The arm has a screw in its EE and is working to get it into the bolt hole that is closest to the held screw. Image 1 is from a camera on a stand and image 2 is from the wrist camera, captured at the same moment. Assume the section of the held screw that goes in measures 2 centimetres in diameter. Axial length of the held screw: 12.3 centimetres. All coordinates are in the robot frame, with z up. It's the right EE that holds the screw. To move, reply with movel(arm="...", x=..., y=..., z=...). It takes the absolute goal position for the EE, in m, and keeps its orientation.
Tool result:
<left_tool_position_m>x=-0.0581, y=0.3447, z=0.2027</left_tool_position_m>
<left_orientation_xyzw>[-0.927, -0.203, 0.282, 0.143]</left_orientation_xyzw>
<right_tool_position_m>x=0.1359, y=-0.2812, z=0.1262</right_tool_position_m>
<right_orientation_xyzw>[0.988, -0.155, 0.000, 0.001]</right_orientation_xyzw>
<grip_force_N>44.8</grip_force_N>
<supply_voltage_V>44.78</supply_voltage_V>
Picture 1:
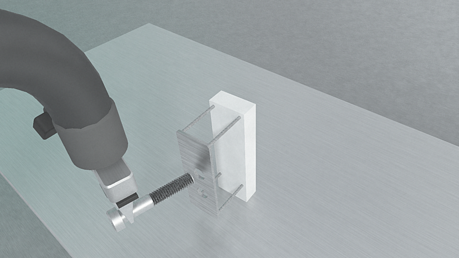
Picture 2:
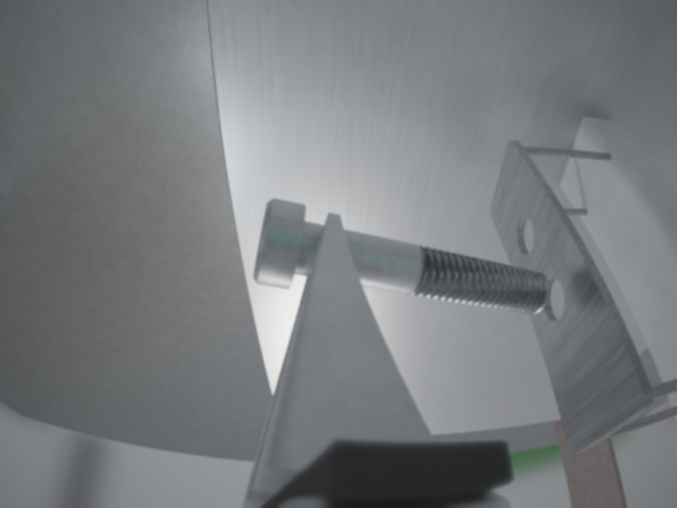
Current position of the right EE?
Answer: x=0.1359, y=-0.2812, z=0.1262
